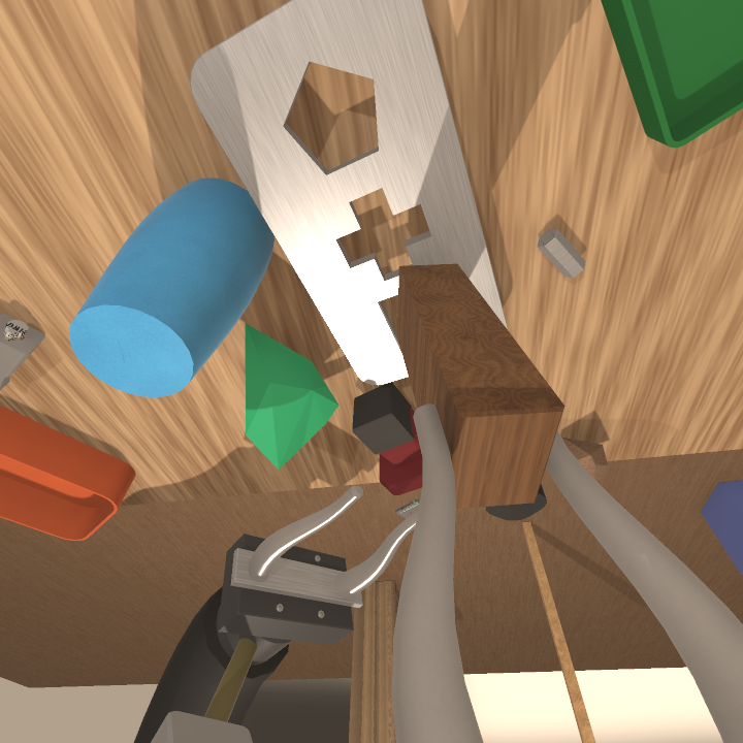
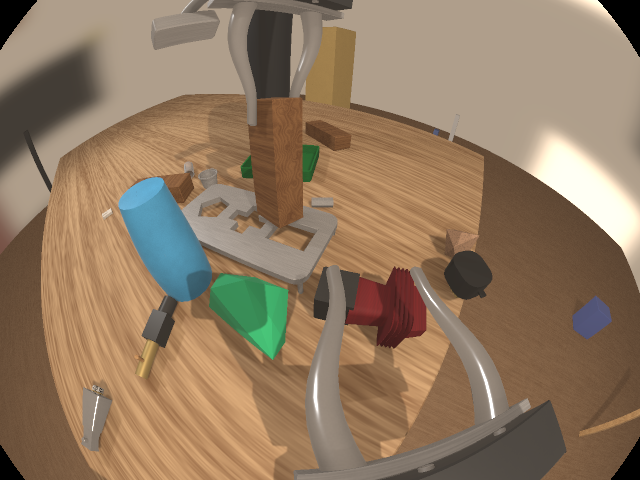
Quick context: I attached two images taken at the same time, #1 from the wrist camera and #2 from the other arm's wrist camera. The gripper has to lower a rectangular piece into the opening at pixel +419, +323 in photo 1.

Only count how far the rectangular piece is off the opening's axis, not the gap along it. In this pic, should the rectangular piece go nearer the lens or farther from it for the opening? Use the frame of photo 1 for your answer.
Farther
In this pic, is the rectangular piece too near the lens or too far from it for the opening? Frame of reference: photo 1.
Too near
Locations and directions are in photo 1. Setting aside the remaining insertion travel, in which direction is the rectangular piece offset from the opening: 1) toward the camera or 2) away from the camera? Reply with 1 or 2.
1
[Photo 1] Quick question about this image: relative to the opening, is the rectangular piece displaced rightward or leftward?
It's displaced rightward.
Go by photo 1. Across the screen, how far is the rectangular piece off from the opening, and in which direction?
5.1 mm to the right
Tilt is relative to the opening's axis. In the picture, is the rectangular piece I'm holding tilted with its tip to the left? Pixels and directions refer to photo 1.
Yes
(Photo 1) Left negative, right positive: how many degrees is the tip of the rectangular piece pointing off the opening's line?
-7°
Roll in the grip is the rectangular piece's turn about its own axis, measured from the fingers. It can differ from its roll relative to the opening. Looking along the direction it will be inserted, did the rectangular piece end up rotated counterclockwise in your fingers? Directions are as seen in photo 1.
Yes
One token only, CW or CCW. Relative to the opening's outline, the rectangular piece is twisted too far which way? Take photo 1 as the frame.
CW
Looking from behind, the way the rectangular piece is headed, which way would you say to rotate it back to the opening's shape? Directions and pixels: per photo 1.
Counterclockwise.
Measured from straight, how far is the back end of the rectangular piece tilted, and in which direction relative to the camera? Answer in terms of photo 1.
6°, toward the camera
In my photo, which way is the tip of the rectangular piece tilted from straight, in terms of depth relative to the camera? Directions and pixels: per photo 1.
Away from the camera
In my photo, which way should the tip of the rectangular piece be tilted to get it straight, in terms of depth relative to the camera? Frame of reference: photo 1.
Toward the camera
